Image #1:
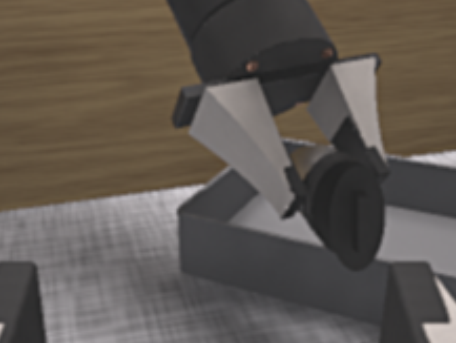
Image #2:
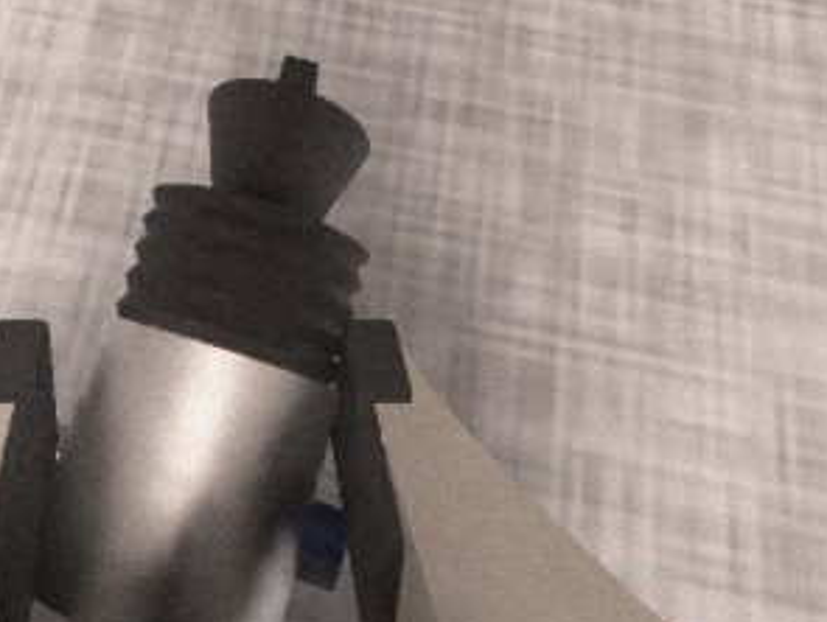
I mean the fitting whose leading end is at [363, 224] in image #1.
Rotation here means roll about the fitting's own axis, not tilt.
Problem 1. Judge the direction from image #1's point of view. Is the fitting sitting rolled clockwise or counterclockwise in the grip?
Clockwise
